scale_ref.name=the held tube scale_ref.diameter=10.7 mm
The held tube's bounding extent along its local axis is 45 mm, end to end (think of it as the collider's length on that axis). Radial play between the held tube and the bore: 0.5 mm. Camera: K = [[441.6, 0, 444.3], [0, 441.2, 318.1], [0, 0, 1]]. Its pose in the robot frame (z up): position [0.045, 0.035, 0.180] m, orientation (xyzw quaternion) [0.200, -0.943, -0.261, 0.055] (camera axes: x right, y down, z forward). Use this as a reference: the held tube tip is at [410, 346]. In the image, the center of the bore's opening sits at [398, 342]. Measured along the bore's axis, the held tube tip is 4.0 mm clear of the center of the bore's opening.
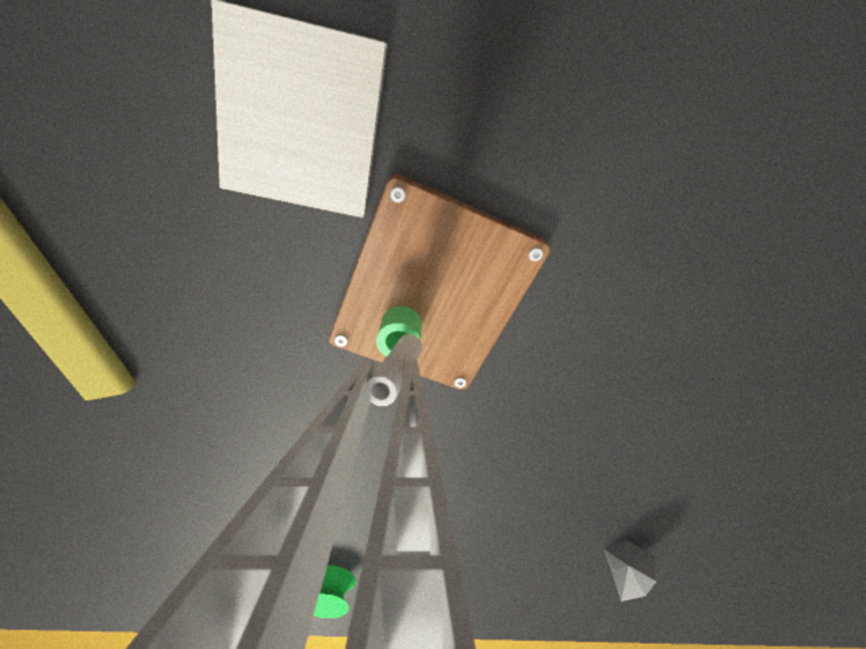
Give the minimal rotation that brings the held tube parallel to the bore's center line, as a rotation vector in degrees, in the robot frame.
[-11, -14, 0]
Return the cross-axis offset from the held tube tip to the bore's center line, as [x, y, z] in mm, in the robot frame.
[4.5, 2.7, 0.0]
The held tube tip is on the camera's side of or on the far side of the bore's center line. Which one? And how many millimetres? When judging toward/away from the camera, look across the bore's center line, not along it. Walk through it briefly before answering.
Tip at [410, 346], bore at [398, 342]
Gap along the axis ≈ 4.0 mm
Pushed straight in, it lands at [410, 341]
Its miss has a component of 2.8 px towards the camera
Scale that way ≈ 1.92 px/mm
Offset = 2.8 / 1.92 = 1.5 mm
=> camera's side, 1.5 mm
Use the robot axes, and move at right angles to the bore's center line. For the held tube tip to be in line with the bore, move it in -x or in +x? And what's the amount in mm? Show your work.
Move right ≈ -5.0 mm, along [-0.97, -0.25, 0.00]
Move away from the camera ≈ 1.5 mm, along [-0.25, 0.97, 0.00]
x: -5.0 × -0.97 + 1.5 × -0.25 = 4.5 mm
=> +x, 4.5 mm
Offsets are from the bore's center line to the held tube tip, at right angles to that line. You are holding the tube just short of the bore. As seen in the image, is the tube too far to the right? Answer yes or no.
Yes
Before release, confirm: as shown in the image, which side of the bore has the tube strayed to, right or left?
Right
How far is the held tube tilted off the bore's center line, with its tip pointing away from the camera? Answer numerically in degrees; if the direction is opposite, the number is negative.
+14
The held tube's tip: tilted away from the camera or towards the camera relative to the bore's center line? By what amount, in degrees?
away, 14°
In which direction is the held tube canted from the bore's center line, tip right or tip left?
right
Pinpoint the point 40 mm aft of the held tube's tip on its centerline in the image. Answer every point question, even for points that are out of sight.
[384, 384]
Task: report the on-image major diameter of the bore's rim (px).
27 px
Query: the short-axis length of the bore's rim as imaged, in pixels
22 px
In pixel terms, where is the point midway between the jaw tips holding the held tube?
[390, 371]
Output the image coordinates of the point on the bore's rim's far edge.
[397, 353]
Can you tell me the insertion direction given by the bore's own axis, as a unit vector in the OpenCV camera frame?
[0.00, -0.51, 0.86]
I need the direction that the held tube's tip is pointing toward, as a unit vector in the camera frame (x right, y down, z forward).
[0.14, -0.26, 0.95]
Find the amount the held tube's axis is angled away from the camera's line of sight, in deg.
23°
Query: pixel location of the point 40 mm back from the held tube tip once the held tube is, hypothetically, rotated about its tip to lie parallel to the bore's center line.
[402, 412]
